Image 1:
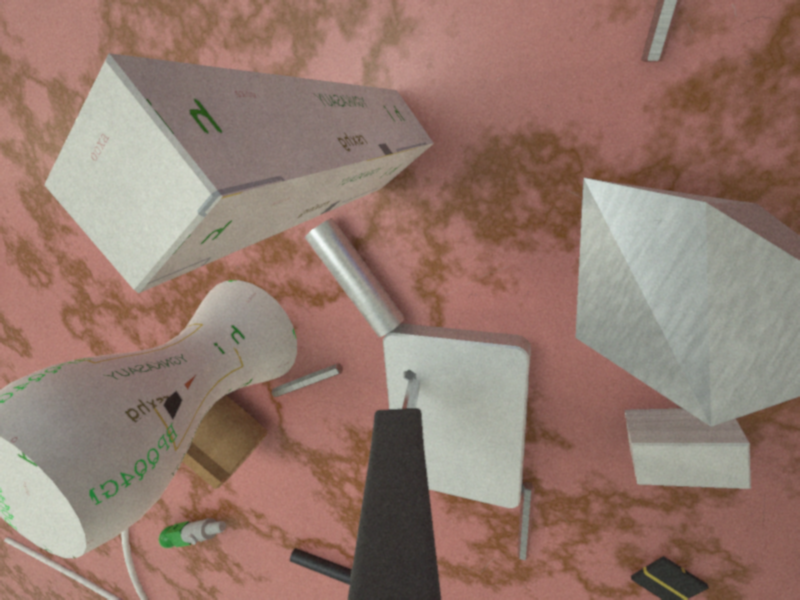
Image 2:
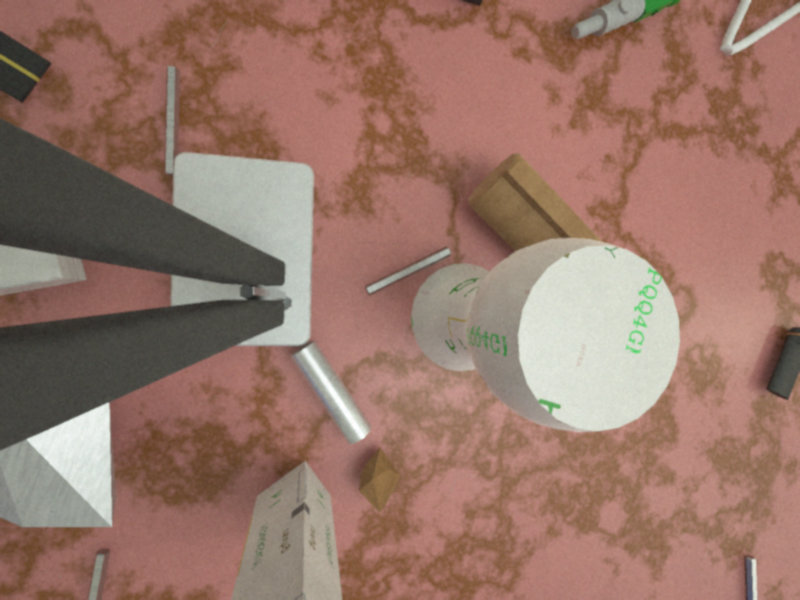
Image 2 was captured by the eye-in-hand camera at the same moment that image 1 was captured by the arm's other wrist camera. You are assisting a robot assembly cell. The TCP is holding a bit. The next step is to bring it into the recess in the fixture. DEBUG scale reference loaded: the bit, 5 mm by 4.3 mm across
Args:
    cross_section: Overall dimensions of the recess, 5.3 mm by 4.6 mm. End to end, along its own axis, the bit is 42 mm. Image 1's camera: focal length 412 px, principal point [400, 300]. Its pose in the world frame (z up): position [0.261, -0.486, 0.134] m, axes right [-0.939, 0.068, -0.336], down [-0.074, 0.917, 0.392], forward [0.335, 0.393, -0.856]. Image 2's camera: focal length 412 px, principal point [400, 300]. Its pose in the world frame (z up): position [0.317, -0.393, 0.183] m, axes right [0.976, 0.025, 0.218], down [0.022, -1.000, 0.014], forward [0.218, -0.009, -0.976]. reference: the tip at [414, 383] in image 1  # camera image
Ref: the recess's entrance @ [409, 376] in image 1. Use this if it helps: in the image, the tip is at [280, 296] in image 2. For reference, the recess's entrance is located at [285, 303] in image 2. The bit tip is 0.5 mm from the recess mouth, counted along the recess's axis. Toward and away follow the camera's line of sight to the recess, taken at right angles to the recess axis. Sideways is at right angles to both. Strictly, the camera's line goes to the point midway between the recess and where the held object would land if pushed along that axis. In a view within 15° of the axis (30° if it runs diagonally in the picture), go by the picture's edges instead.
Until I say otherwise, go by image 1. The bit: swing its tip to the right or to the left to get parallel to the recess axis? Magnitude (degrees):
Right, 10°

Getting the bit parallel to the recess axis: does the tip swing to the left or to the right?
Right

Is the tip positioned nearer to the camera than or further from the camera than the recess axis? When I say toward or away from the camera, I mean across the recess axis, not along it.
Further

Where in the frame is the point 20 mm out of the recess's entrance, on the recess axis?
[391, 408]

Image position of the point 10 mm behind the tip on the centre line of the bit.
[410, 400]

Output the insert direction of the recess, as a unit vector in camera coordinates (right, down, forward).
[0.34, -0.39, 0.86]

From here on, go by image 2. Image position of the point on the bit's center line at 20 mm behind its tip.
[267, 294]

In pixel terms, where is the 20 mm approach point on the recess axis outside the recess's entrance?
[282, 304]

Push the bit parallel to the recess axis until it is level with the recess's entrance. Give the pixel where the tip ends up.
[280, 296]

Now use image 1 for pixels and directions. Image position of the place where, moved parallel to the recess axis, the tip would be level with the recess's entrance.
[414, 382]
